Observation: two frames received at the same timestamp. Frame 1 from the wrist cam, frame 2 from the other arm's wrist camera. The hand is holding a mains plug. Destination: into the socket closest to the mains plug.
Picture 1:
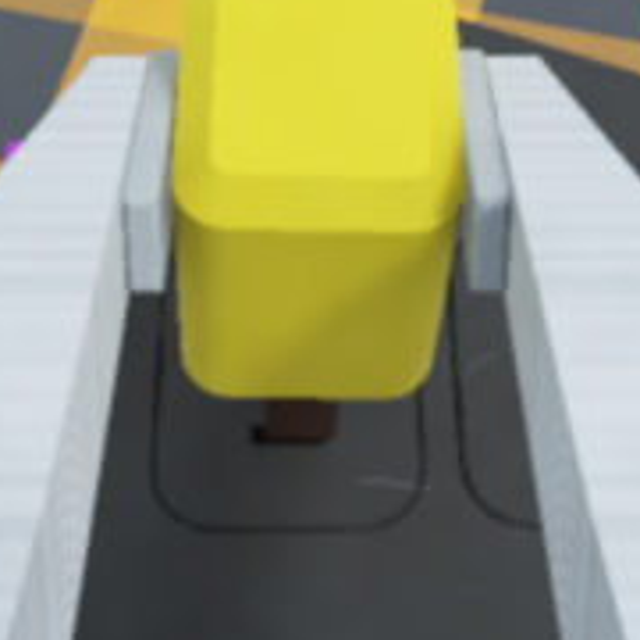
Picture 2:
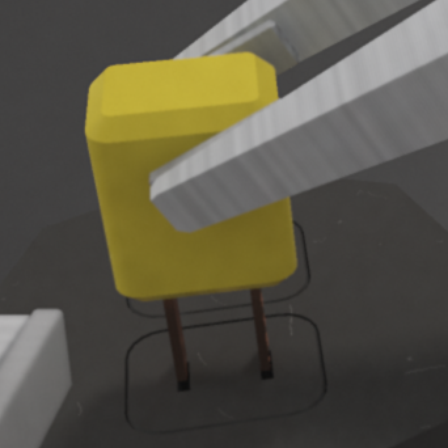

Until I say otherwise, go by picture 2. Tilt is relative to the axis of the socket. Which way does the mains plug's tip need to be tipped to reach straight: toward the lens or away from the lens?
Away from the lens, by 2°.
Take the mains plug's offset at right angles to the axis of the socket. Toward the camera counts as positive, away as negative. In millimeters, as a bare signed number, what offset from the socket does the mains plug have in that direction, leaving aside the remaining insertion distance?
-1
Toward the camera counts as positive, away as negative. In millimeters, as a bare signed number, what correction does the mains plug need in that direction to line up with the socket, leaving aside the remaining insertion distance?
1
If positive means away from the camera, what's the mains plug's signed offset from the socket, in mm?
+1 mm
